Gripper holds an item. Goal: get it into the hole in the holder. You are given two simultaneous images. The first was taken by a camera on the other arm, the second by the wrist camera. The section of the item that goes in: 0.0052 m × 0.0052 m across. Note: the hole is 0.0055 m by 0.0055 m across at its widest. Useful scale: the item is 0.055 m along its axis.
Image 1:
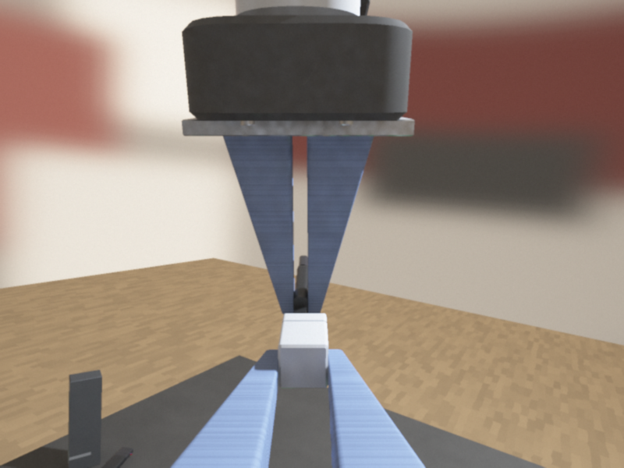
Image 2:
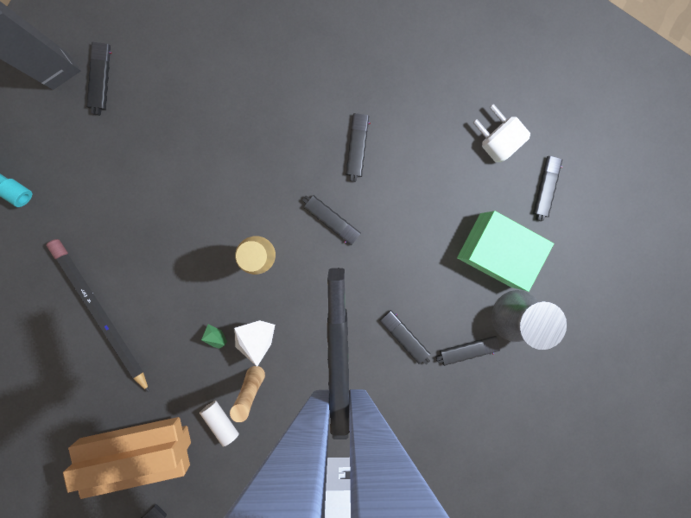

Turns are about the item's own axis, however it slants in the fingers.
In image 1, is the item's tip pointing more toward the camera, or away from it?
toward
